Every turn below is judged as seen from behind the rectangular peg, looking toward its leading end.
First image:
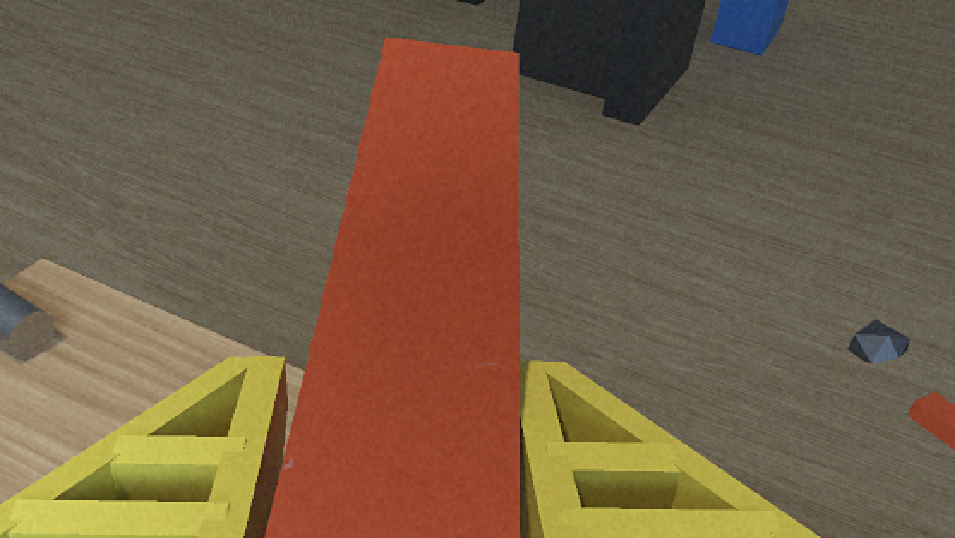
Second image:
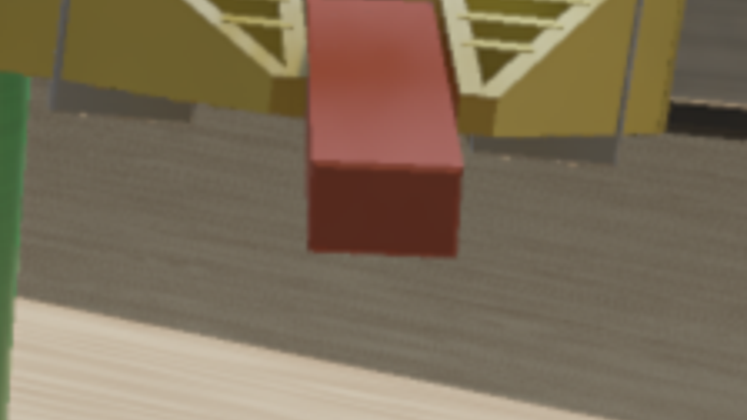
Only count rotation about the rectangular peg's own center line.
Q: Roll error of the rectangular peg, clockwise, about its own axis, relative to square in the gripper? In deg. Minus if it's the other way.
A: 4.3
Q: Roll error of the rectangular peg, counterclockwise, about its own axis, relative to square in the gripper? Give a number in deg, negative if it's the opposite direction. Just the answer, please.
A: -4.3
